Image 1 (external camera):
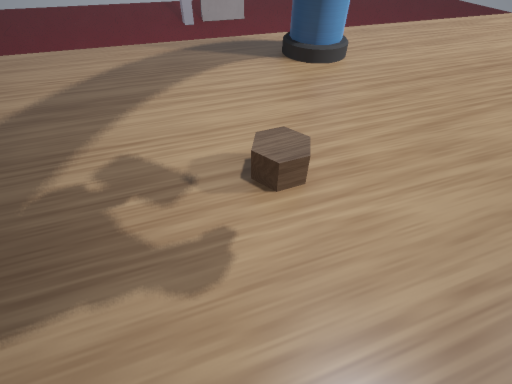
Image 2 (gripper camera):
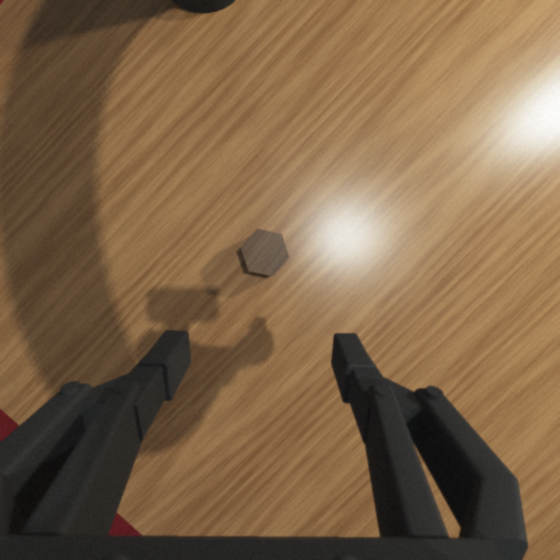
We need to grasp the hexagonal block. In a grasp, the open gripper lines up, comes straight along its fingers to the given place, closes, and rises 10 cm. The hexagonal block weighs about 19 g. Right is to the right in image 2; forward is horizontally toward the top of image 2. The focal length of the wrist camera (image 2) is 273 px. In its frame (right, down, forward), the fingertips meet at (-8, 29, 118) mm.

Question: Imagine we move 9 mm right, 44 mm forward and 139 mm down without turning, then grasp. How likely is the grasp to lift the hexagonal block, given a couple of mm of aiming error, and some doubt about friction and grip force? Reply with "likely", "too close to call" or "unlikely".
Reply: unlikely

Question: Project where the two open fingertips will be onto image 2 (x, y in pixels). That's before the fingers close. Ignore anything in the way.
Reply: (246, 256) and (312, 257)
